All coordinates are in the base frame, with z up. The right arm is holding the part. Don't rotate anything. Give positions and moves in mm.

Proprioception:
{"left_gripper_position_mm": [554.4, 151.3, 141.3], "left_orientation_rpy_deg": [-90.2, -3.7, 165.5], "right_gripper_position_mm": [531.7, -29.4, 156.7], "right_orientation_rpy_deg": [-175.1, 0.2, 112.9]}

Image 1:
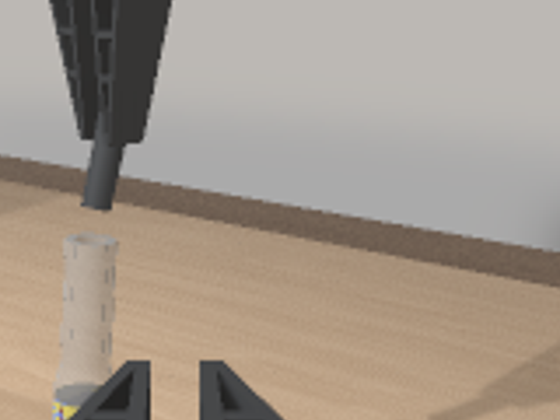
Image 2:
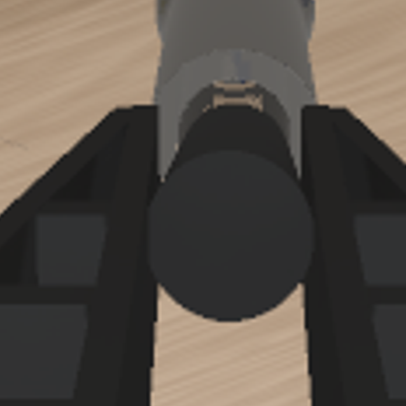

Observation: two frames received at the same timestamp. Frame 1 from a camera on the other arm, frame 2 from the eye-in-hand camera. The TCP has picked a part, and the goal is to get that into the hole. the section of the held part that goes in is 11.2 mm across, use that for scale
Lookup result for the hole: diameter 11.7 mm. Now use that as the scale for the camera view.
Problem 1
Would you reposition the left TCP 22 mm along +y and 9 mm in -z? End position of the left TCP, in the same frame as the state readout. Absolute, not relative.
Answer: [554.4, 173.3, 132.3]
